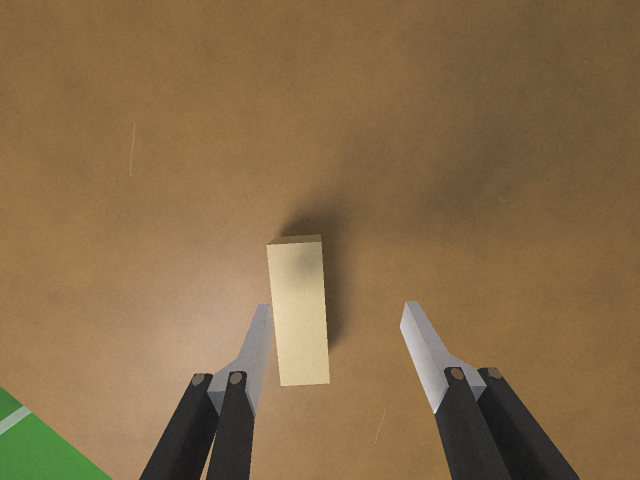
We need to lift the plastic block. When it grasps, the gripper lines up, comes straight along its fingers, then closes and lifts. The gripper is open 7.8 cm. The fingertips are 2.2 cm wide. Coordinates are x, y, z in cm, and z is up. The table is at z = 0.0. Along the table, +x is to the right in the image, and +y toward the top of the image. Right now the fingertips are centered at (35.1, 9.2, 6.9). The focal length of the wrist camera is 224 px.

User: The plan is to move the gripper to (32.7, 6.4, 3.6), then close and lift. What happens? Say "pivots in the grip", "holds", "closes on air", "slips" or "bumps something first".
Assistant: holds

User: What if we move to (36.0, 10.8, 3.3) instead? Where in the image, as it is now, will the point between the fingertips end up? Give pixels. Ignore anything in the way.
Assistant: (345, 272)

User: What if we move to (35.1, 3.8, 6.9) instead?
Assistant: (336, 394)

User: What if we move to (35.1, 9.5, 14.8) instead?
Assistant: (364, 471)

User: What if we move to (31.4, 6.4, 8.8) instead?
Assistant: (270, 384)
